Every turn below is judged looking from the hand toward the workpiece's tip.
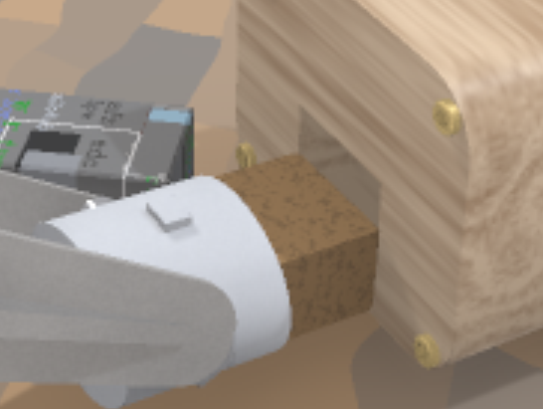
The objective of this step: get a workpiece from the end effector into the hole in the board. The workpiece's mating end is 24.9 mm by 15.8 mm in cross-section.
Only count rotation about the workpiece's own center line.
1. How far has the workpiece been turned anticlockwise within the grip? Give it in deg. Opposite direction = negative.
-14
